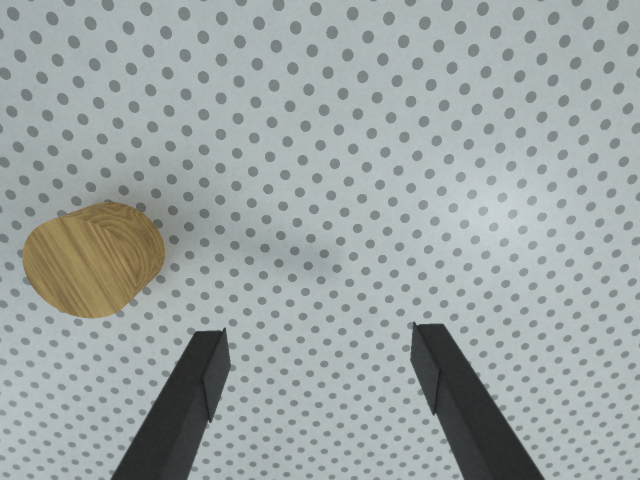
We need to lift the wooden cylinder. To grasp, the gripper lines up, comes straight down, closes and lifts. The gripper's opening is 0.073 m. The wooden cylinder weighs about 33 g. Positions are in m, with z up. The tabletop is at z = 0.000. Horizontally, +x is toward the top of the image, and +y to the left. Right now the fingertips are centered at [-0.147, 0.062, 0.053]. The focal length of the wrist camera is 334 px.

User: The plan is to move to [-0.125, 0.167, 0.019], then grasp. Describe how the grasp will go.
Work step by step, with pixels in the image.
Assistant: Open fingertips: [16, 264] and [172, 259]
Their height above the table: 0.019 m
Way in: clear.
The fingers overlap it by 0.011 m from their tips.
Width at the pads: 0.047 m
Once gripped, the pads press on it head-on.
Weight: about 33 g
Center of mass: [100, 257], 0.001 m horizontally from the middle of where it's gripped
The pads can hold that.
Answer: It's held firmly, and lifts cleanly.

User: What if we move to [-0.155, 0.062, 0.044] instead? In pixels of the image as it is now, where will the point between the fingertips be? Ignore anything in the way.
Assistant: [319, 345]

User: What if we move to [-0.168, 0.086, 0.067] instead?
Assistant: [259, 415]

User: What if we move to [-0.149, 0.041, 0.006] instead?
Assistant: [358, 292]
